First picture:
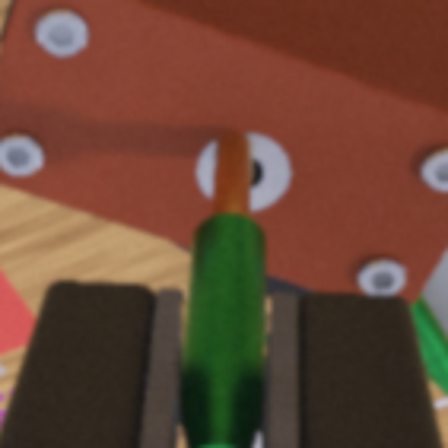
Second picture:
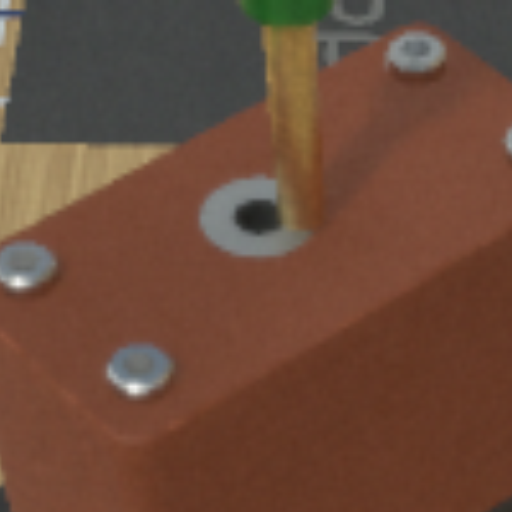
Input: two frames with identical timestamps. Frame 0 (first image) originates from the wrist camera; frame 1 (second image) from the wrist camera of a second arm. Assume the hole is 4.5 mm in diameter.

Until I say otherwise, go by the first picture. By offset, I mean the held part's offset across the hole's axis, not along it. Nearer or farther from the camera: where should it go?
farther
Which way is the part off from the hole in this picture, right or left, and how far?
Left, 1.2 mm
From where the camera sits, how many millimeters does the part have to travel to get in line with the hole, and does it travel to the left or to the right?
1.2 mm, to the right
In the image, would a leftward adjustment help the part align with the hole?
No
